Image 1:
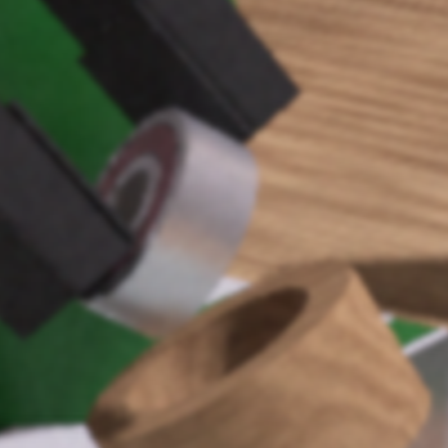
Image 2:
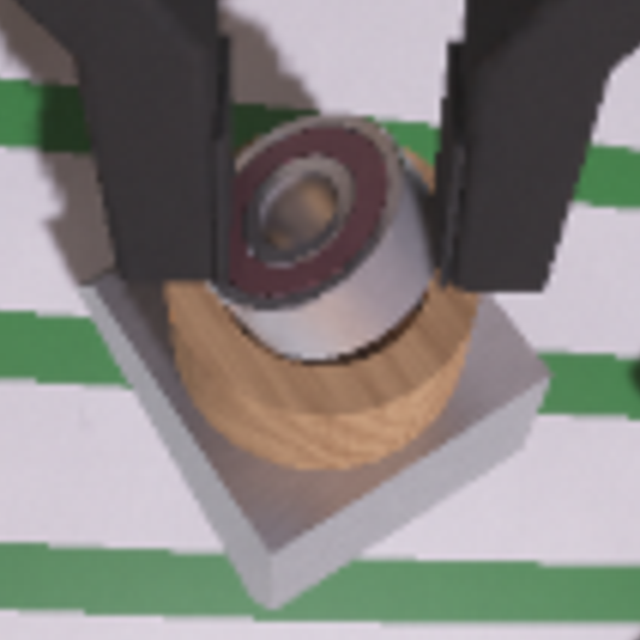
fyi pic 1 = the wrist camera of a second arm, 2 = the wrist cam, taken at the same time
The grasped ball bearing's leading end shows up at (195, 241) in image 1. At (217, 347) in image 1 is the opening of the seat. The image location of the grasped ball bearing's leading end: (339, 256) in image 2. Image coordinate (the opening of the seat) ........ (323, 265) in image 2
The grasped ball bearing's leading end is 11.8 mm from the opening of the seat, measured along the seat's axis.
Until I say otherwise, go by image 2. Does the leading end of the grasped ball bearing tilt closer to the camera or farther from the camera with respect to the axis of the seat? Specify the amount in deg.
8 degrees closer
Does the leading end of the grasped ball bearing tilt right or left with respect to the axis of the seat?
right
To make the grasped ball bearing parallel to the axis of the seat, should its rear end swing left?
no
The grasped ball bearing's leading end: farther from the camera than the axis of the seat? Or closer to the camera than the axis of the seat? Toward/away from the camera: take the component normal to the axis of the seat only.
closer
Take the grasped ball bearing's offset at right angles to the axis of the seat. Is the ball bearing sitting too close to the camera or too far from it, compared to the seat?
Too close
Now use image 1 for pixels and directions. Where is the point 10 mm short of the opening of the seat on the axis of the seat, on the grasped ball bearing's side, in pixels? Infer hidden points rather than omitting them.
(168, 270)
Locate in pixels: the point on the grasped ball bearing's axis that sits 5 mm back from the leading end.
(155, 220)
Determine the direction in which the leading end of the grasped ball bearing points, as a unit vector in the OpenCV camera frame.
[0.79, 0.39, 0.47]
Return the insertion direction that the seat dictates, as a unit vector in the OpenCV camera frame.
[0.51, 0.80, 0.32]
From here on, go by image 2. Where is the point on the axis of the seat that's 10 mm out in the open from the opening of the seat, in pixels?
(325, 220)
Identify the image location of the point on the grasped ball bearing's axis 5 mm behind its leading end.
(315, 229)
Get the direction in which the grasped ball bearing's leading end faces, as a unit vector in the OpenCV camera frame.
[0.47, 0.51, 0.72]
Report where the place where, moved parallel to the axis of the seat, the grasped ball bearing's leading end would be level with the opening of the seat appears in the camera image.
(336, 307)
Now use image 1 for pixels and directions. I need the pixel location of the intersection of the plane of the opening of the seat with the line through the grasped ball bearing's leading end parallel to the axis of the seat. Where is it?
(253, 333)
